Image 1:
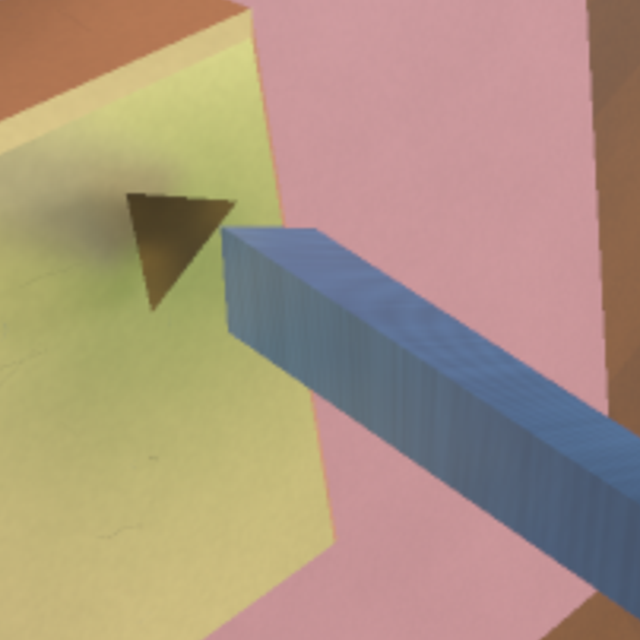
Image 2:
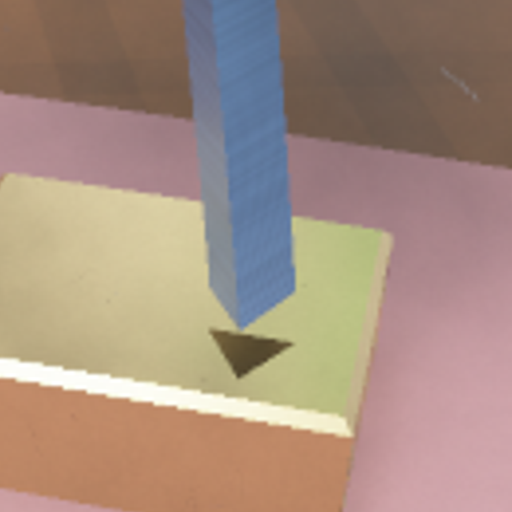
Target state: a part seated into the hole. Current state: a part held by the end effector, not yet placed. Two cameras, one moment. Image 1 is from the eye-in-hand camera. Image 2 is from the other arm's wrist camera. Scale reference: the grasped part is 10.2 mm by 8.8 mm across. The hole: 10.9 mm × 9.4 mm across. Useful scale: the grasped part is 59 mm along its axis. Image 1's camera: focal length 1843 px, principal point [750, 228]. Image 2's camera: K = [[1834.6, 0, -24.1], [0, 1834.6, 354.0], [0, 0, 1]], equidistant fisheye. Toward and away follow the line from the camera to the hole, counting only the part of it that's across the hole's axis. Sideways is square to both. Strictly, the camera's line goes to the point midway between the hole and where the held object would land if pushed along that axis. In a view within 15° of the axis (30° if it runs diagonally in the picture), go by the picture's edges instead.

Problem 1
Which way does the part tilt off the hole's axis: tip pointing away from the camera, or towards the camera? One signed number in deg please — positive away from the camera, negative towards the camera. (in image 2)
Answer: -1.0

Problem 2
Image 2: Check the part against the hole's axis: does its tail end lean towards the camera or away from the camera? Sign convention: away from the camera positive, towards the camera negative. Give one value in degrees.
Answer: 1.0

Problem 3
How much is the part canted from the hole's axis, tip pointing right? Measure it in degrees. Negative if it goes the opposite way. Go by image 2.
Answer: 8.5

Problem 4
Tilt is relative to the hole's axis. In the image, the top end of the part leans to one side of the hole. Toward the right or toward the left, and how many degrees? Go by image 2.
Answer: Toward the left, 8.5°

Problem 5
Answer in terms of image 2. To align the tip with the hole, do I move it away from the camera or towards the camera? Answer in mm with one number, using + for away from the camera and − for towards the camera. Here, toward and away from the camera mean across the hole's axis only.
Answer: 1.6

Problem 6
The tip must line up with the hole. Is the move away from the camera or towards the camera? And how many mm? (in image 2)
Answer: Away, 1.6 mm

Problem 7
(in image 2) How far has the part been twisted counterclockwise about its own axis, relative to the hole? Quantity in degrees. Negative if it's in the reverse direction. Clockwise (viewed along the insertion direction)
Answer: 0.0

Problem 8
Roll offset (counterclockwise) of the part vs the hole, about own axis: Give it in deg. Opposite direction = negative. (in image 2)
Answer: 0.0
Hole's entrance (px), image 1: [172, 236]
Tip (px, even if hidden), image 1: [250, 259]
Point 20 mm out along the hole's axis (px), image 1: [355, 328]
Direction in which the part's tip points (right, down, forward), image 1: [-0.79, -0.45, 0.42]
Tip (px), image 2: [248, 307]
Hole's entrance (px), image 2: [247, 349]
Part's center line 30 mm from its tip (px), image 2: [229, 69]
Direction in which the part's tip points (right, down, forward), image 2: [0.14, 0.83, 0.53]
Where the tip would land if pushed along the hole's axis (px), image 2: [243, 357]
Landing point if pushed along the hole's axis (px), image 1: [190, 228]

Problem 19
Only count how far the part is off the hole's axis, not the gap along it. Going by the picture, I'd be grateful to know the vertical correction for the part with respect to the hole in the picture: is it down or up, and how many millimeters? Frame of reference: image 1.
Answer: Down, 1.1 mm
